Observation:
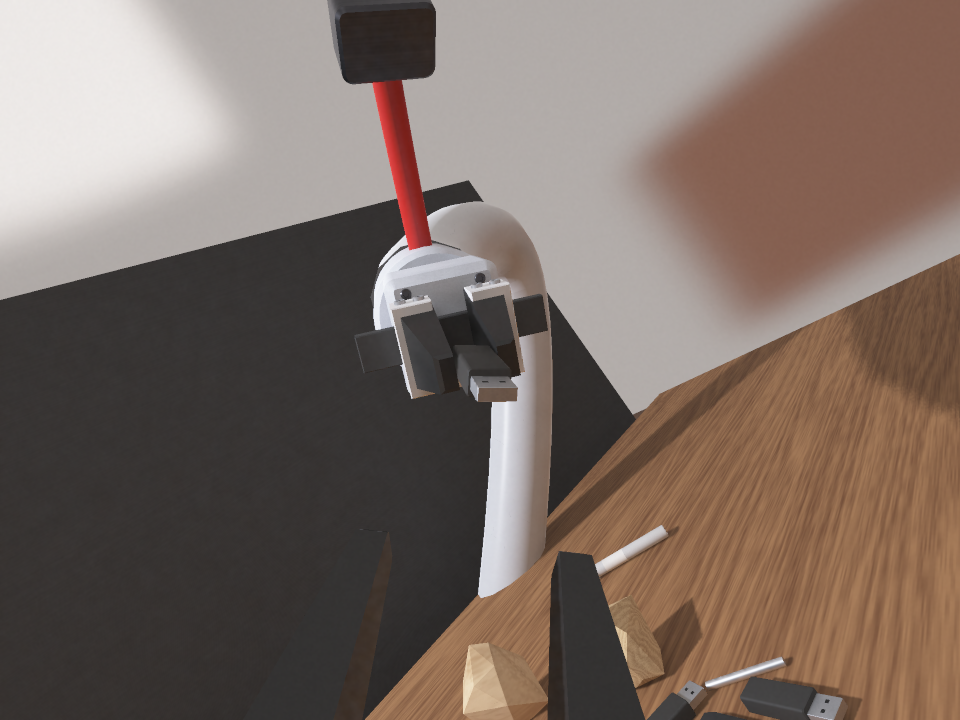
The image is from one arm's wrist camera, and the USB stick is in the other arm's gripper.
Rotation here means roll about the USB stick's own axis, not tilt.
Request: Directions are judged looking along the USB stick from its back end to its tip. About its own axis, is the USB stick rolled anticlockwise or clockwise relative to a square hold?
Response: Anticlockwise
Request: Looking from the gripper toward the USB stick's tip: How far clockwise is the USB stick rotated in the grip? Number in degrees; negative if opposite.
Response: -14
